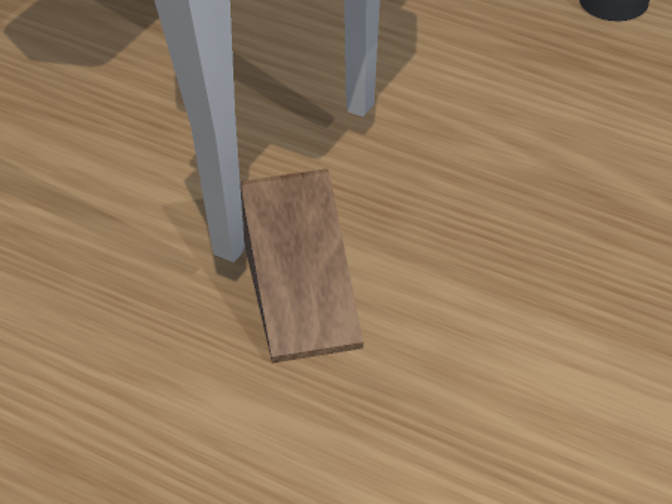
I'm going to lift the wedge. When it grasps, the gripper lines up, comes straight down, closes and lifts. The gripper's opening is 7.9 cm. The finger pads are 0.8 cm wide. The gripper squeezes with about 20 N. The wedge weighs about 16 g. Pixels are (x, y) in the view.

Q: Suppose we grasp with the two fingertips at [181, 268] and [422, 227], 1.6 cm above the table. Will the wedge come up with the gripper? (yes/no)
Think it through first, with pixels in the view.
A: Way in: clear.
The fingers overlap it by 0.7 cm from their tips.
Width at the pads: 2.8 cm
Once gripped, the pads press on it head-on.
Weight: about 16 g
Center of mass: [296, 258], 0.1 cm horizontally from the middle of where it's gripped
The pads can hold that.
Answer: yes
